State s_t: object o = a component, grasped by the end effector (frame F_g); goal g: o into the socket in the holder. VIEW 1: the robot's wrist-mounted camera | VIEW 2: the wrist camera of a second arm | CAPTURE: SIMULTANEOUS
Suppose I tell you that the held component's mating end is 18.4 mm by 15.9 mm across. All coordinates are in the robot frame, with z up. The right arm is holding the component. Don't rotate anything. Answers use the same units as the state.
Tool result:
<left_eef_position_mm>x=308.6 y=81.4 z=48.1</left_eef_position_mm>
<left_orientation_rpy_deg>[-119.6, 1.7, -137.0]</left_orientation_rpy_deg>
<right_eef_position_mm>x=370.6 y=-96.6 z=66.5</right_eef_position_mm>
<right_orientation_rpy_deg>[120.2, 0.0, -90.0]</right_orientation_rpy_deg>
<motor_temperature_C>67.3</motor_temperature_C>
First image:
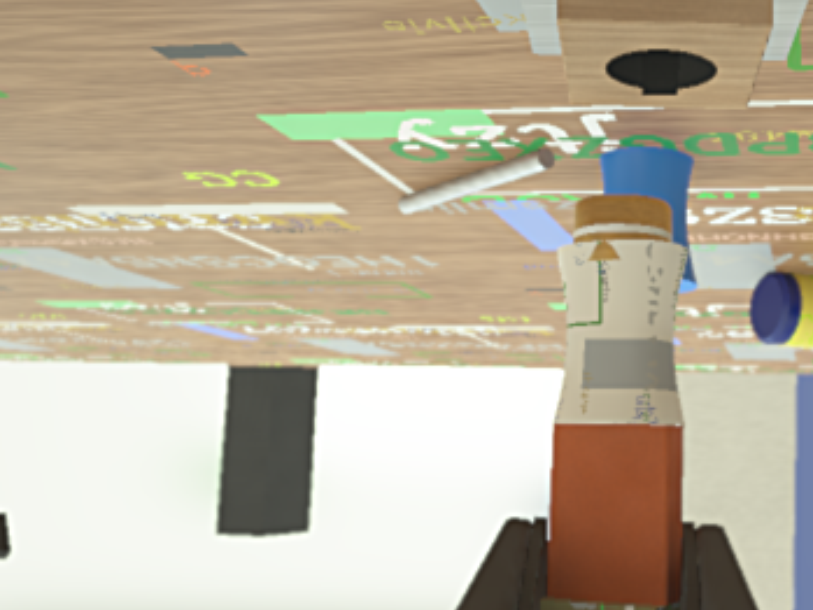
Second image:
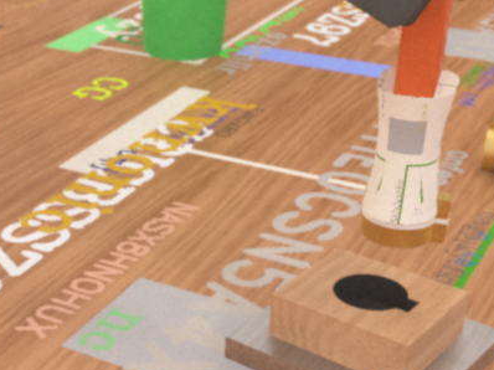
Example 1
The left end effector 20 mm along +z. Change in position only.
x=0.0 y=0.0 z=20.0
